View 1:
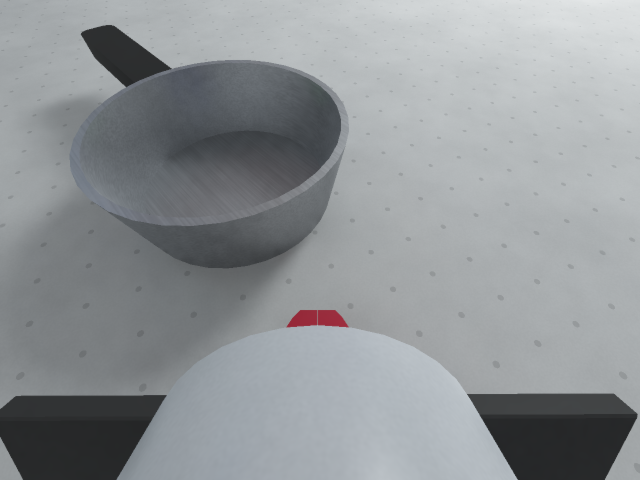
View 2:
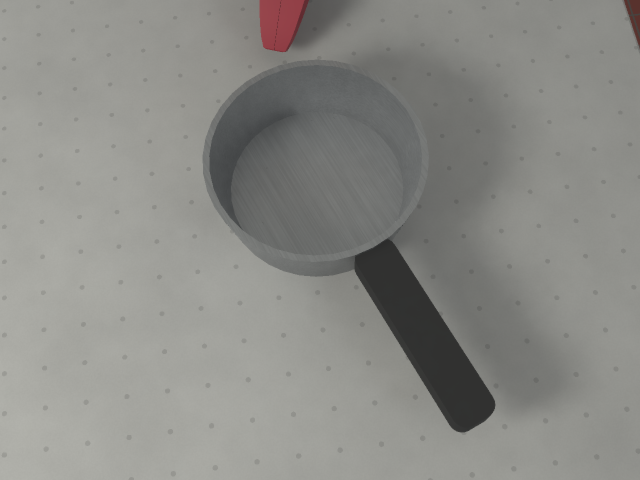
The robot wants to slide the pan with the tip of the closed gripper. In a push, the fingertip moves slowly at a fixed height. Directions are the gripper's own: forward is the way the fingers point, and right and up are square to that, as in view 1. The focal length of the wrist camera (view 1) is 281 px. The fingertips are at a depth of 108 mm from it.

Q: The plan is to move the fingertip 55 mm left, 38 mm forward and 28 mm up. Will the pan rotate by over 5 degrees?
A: Yes
